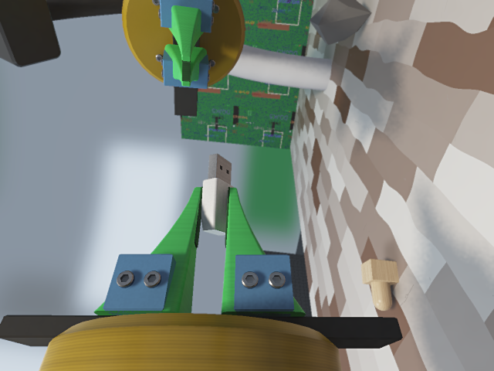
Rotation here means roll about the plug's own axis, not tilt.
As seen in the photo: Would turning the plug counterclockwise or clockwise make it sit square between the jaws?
Clockwise

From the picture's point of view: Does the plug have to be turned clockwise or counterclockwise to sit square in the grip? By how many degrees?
Clockwise, 29 degrees
